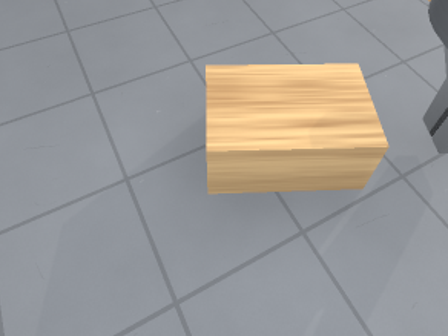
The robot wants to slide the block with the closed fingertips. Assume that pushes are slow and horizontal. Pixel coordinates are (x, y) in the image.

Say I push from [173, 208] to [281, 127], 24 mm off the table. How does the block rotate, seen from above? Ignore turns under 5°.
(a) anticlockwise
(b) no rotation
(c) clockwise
c
